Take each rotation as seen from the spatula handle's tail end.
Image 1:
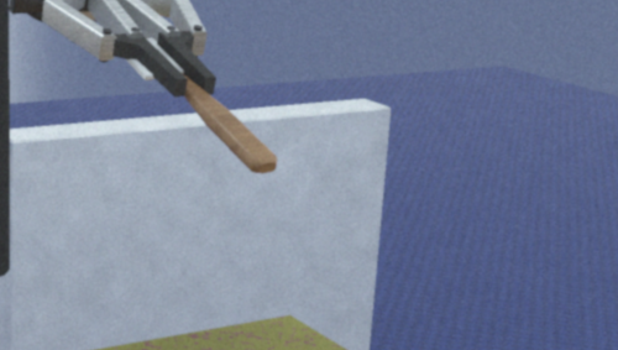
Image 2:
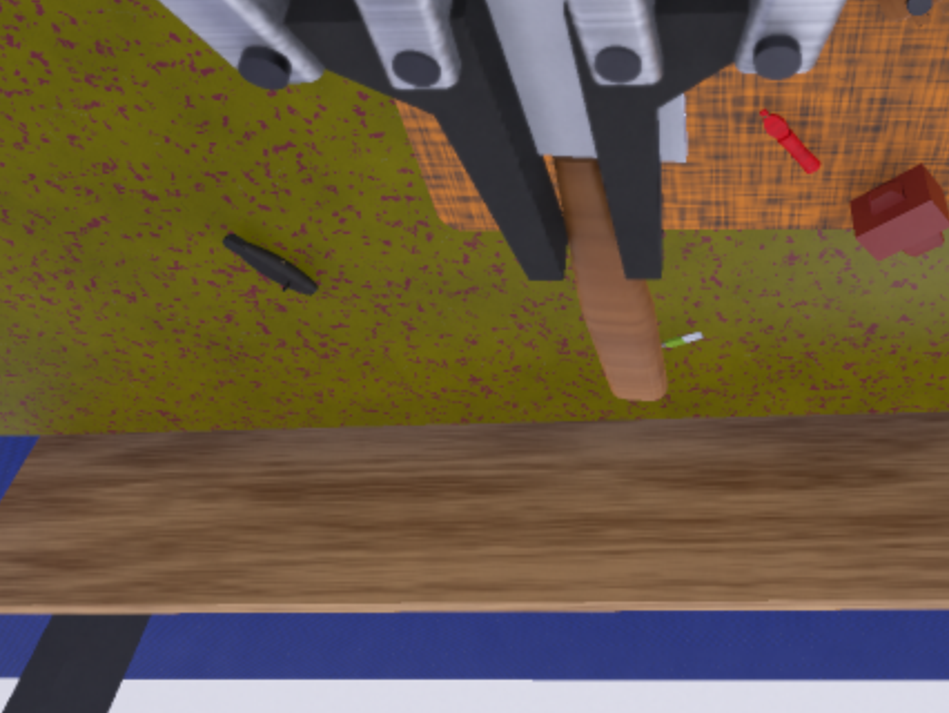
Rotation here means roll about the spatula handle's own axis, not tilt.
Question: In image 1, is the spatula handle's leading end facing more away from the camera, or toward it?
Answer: Toward

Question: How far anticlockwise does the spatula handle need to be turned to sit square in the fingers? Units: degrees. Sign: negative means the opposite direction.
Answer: +5

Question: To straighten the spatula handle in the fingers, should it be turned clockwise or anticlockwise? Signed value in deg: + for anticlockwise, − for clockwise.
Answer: +5
